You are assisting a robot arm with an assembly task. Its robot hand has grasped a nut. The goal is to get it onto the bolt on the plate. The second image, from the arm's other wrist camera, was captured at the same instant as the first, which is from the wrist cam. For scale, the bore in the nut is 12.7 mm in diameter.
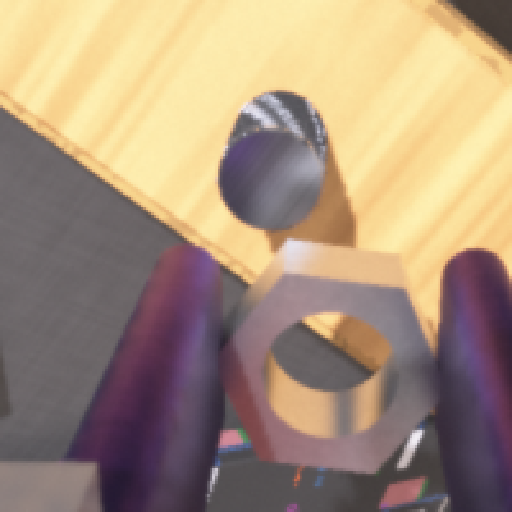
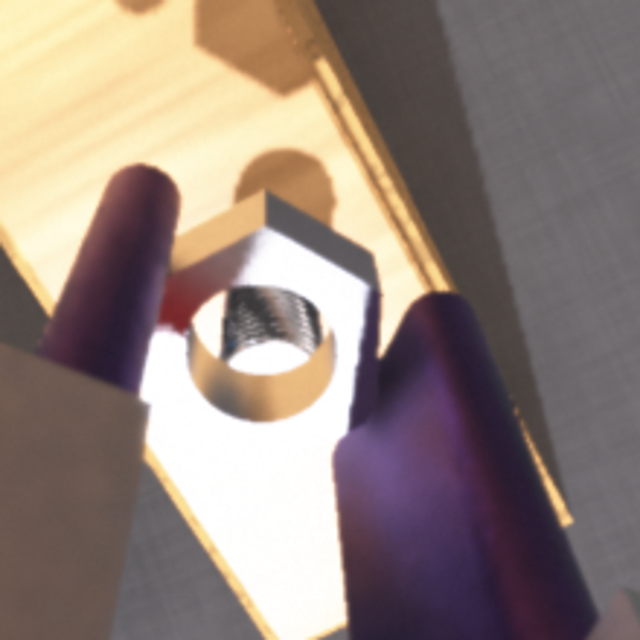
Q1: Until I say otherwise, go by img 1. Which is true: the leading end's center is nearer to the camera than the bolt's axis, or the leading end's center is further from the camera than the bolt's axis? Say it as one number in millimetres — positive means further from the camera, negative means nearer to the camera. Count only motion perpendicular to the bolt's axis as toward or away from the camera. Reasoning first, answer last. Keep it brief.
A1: Img 1: leading end at [330, 335], bolt at [270, 181]
Img 2: leading end at [262, 307], bolt at [272, 393]
Let g be the gap along the axis, d the offset away from img 1's camera, and s the offset to the right in img 1
s ≈ 7.8 mm
In img 1 it looks 13.8 mm out along the axis: 0.26 g + 0.96 d - 0.12 s = 13.8
In img 2 it looks -7.6 mm out along the axis: 0.44 g - 0.78 d - 0.45 s = -7.6
Solving: g = 12.1 mm, d = 12.1 mm
Answer: +12.1
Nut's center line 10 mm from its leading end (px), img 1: [330, 376]
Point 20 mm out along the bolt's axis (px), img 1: [258, 238]
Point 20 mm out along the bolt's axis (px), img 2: [273, 494]
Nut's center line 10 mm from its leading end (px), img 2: [261, 354]
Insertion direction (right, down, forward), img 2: [-0.01, -0.37, 0.93]
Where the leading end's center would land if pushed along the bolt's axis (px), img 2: [263, 261]
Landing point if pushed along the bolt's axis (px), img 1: [331, 293]
